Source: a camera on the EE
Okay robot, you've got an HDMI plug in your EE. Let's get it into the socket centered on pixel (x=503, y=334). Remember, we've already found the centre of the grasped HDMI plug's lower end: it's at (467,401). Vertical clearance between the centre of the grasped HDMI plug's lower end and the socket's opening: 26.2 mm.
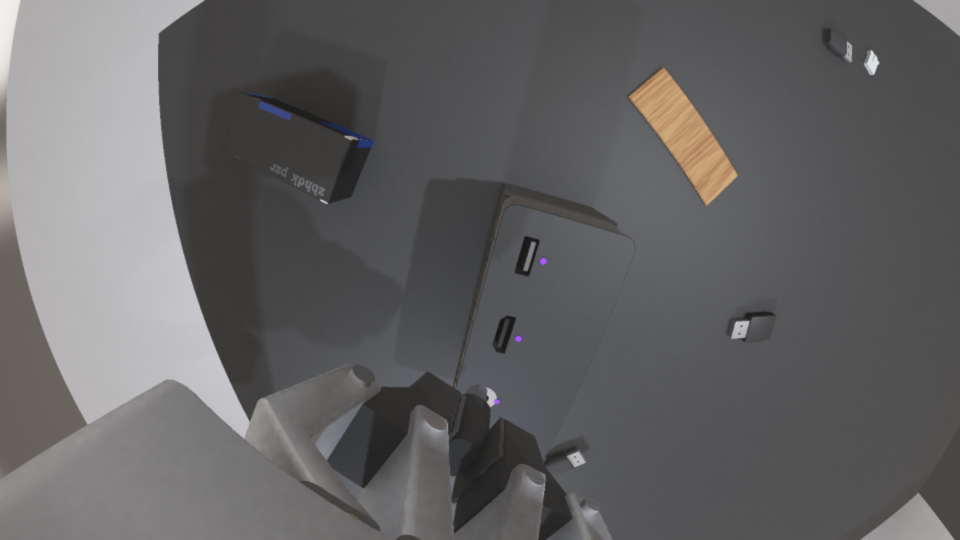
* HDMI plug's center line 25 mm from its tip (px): (456,454)
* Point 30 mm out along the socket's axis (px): (501,386)
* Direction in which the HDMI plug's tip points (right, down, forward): [0.07, -0.16, 0.99]
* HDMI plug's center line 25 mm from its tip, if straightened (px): (456,465)
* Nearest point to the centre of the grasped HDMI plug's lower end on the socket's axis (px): (501,378)
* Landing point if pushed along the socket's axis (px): (475,355)
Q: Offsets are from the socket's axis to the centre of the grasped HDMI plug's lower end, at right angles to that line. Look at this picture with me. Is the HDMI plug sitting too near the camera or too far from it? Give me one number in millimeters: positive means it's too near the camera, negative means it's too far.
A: -9.4 mm
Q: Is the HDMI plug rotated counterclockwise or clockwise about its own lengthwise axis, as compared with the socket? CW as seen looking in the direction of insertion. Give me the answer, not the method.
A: Clockwise
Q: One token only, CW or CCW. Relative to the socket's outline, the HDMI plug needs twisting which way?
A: CCW
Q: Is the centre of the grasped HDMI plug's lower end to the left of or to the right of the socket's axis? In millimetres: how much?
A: Left, 8.9 mm
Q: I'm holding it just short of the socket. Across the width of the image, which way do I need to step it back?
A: To the right.
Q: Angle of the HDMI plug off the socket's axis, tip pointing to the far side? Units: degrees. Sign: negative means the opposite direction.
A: +8
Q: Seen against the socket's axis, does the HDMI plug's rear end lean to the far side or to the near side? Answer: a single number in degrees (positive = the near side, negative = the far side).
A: +8
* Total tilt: 8 degrees
